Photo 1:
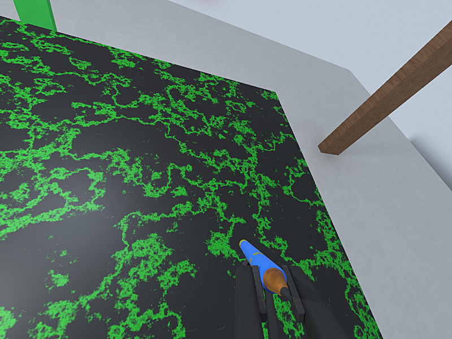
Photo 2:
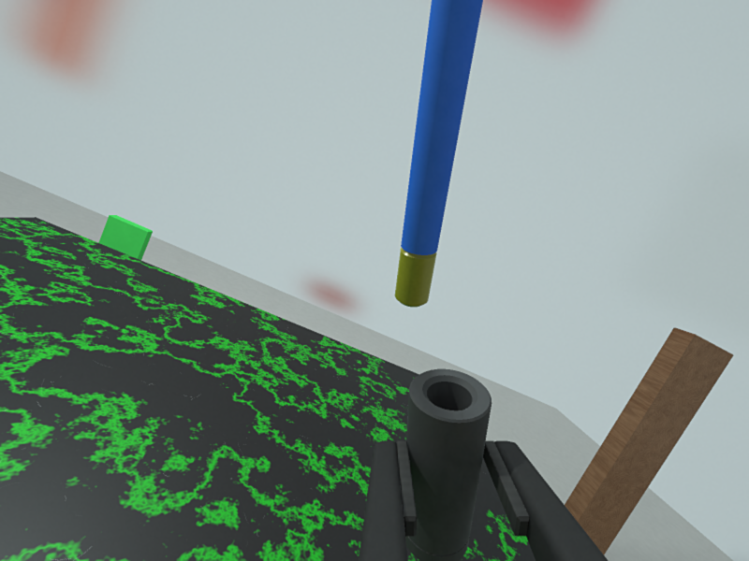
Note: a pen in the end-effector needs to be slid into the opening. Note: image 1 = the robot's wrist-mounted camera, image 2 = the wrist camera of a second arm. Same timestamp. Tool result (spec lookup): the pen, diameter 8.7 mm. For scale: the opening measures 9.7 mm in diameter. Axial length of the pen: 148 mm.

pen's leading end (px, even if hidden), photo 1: (243, 244)
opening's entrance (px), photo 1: (252, 266)
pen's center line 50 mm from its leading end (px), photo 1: (249, 250)
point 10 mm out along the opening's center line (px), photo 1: (252, 267)
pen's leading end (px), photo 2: (411, 300)
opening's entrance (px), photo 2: (449, 391)
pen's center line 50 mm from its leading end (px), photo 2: (445, 74)
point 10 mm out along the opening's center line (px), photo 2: (454, 351)
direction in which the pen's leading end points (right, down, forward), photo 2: [-0.08, 0.87, 0.49]
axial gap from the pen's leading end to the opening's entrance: 12.8 mm
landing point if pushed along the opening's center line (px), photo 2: (408, 343)
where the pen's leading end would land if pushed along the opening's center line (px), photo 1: (243, 245)
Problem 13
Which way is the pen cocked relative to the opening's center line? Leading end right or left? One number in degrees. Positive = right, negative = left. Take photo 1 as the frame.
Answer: -4
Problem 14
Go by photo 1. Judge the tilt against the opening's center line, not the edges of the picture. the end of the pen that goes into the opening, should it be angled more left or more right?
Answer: right
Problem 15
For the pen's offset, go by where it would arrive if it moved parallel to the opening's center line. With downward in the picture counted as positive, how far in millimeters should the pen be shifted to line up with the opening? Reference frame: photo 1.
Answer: +19.8 mm
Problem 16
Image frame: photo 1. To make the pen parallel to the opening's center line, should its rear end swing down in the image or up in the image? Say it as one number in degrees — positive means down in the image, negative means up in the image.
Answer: -9
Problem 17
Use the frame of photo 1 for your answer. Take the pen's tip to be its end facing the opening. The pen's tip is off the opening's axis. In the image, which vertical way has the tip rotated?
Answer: Up
